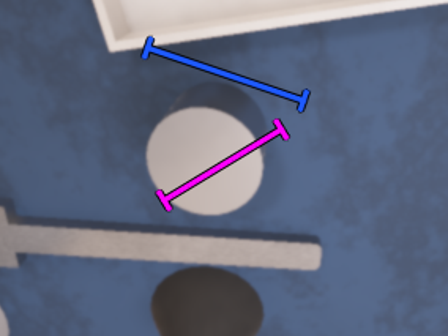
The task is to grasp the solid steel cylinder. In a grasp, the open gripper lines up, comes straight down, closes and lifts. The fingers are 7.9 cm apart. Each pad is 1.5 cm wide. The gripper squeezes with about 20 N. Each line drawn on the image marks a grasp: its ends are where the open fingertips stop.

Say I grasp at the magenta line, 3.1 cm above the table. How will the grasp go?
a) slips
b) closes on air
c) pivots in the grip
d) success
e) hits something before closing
d
